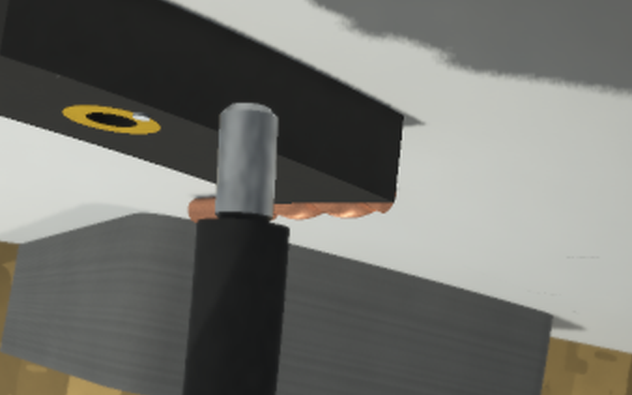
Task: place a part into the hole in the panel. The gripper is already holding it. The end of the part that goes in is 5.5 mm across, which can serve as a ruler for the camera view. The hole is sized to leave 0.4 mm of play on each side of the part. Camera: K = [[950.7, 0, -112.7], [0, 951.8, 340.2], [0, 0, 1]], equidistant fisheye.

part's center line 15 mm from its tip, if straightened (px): [226, 266]
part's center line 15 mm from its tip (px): [240, 268]
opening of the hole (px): [111, 119]
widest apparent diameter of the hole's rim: 53 px
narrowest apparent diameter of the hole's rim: 12 px
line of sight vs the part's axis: 76 degrees
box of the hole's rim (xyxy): [85, 112, 137, 127]
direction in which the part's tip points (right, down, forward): [0.09, -1.00, -0.03]
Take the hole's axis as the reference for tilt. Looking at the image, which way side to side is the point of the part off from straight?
Left
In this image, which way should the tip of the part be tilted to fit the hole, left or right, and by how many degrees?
Right, 5 degrees
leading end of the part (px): [249, 108]
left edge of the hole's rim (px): [85, 115]
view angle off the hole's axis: 77 degrees
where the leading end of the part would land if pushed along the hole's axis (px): [251, 87]
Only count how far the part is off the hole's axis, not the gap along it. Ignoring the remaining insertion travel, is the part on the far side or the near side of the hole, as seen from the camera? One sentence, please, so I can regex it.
It is on the near side.
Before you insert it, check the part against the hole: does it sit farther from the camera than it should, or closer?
Closer
